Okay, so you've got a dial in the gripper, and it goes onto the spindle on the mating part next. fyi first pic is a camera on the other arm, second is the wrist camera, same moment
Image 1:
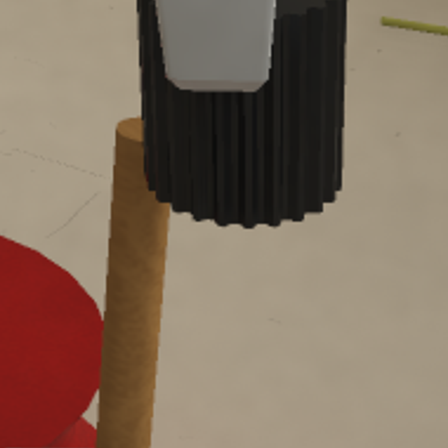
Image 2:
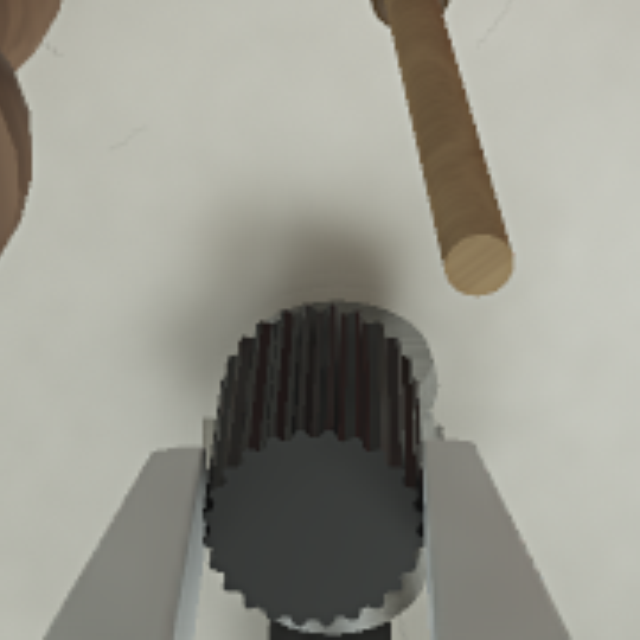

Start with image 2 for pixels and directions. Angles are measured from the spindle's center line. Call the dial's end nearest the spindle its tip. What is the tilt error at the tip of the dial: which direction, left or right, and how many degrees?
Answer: Right, 4°

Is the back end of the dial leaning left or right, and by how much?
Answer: Left, 4°

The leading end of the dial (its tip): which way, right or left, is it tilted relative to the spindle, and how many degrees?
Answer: Right, 4°

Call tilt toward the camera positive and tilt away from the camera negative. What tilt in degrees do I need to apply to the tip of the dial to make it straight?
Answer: +6°

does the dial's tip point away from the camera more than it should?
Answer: yes

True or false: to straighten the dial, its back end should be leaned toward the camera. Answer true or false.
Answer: false

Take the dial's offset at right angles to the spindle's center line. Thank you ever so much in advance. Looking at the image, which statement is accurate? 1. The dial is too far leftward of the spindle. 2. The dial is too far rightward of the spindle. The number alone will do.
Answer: 1

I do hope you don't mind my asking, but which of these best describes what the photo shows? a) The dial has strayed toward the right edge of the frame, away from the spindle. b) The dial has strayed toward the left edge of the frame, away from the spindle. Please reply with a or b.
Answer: b

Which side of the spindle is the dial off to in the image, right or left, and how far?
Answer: Left, 14.4 mm

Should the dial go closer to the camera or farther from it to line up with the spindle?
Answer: Closer

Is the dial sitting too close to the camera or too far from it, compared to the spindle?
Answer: Too far

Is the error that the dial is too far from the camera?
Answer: Yes
